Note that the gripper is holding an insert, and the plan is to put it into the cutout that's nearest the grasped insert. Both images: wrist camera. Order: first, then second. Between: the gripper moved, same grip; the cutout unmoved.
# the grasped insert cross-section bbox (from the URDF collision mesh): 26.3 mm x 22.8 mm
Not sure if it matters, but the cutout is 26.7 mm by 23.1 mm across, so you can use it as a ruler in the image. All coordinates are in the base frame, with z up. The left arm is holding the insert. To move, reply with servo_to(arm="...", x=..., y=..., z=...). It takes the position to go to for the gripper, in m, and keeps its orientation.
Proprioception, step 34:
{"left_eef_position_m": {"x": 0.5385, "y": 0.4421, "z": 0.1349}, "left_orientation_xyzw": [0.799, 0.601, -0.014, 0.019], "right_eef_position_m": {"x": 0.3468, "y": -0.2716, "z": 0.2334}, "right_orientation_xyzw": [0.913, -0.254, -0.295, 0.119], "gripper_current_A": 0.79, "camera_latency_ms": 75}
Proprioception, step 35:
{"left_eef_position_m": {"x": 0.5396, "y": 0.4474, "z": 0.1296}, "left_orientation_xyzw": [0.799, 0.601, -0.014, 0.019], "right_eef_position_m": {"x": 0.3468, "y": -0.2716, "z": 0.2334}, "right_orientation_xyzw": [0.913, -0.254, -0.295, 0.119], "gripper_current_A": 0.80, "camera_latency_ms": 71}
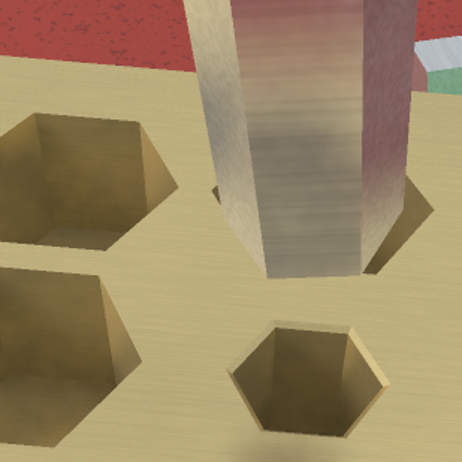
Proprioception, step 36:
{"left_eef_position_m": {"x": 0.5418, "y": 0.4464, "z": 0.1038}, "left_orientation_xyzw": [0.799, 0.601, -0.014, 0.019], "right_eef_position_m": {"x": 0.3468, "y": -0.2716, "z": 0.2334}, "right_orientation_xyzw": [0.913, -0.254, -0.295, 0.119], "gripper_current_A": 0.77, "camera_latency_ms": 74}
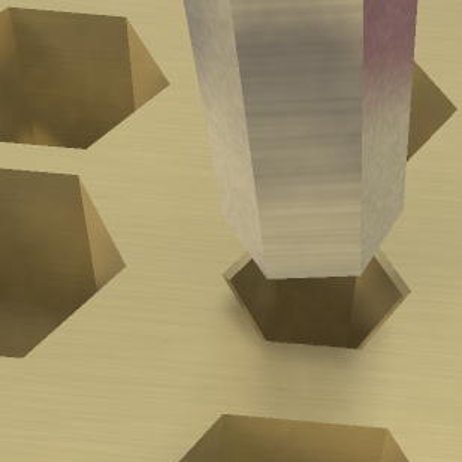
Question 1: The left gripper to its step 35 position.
servo_to(arm="left", x=0.5396, y=0.4474, z=0.1296)
